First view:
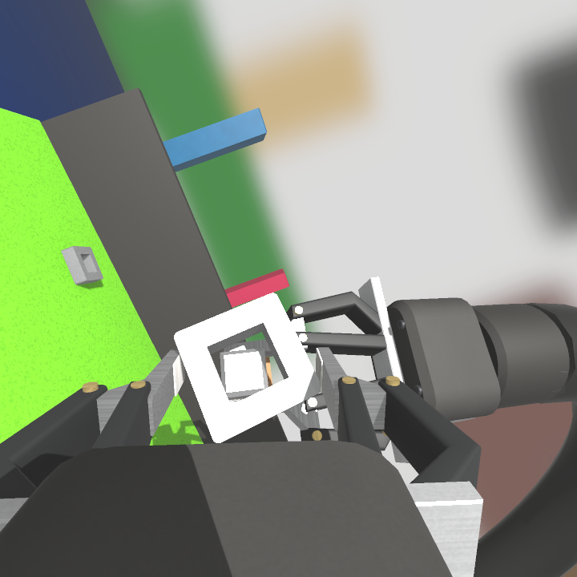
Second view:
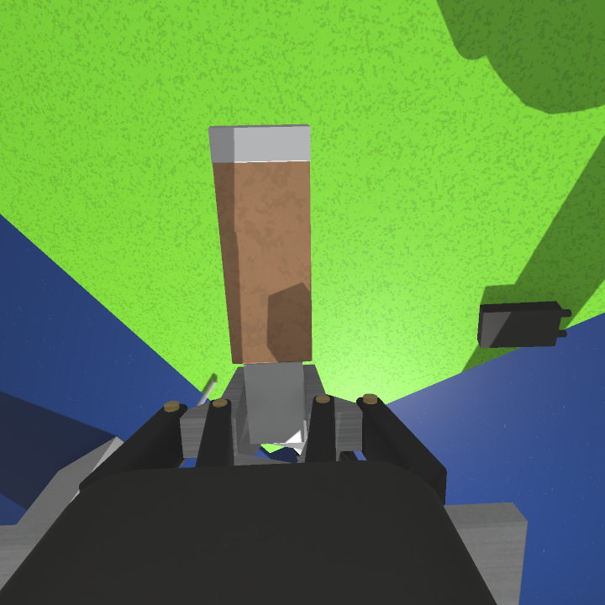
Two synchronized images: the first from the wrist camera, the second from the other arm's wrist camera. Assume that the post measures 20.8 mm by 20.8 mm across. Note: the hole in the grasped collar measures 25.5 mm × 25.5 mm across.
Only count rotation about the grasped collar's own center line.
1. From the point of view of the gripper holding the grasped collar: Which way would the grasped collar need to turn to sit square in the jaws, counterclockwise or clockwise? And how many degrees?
clockwise, 24 degrees
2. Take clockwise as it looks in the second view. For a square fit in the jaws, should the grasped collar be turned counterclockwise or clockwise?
counterclockwise
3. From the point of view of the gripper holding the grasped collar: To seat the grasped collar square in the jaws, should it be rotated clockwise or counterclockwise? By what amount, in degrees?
clockwise, 24 degrees
